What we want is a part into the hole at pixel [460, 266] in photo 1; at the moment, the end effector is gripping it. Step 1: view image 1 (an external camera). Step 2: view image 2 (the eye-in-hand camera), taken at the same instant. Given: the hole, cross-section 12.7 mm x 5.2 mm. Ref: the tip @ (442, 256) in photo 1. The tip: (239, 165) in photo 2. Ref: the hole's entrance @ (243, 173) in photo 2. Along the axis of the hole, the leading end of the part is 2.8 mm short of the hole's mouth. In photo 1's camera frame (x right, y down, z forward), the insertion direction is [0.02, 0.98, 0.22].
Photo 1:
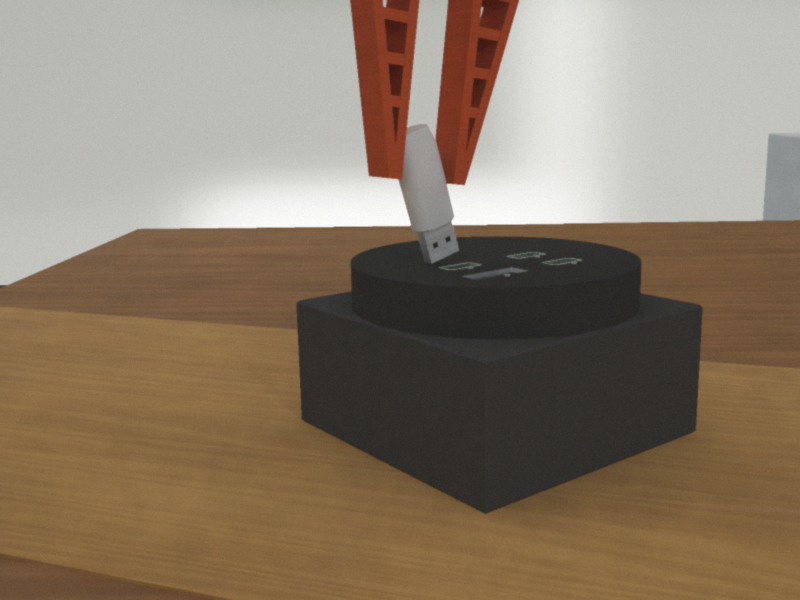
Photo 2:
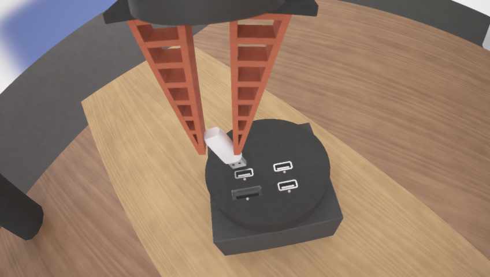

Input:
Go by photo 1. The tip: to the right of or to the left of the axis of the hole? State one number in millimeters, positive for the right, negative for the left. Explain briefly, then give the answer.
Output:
Tip at (442, 256), hole at (460, 266)
Gap along the axis ≈ 2.8 mm
Pushed straight in, it lands at (442, 264)
Its miss has a component of 17.9 px to the left
Scale that way ≈ 2.94 px/mm
Offset = 17.9 / 2.94 = 6.1 mm
Answer: -6.1
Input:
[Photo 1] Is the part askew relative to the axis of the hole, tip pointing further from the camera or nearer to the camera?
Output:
further
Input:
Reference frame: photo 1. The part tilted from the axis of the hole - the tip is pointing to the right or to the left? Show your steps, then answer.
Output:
Tip at (442, 256)
30 mm back along its center line: (420, 173)
If it were straight, that would be at (441, 168)
The difference has a component of 20.4 px to the left
At about 3.01 px/mm, that's 20.4 / 3.01 = 6.8 mm
Its upper end leans asin(6.8 / 30) = 13° that way, so its tip points to the right
Answer: right
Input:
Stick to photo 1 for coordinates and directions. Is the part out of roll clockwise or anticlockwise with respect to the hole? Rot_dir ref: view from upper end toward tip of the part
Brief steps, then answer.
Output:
Across its tip, its midline runs from (427, 263) to (455, 249)
Matched to the hole, that would run from (429, 263) to (454, 249)
So it's rolled about 7° clockwise
Answer: clockwise
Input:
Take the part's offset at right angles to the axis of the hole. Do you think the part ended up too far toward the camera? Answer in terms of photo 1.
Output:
No
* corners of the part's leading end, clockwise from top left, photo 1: (424, 262), (452, 248), (459, 250), (431, 264)
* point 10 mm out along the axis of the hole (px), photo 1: (459, 237)
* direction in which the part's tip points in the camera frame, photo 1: [0.25, 0.89, 0.38]
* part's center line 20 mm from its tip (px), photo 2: (228, 152)
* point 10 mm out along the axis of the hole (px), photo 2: (242, 166)
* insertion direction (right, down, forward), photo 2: [0.13, 0.63, 0.77]
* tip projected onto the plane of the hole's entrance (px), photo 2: (240, 166)
